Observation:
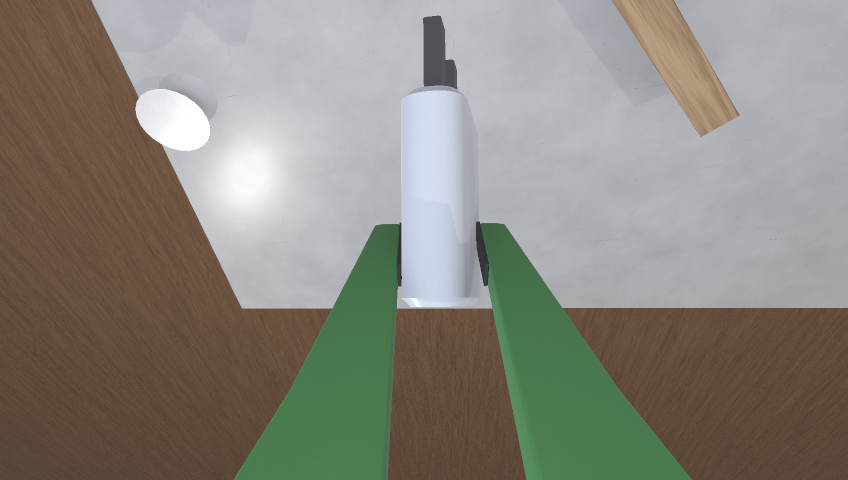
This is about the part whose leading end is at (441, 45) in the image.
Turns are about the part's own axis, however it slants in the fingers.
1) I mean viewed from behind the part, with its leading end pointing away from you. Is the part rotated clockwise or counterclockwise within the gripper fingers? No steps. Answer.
Counterclockwise
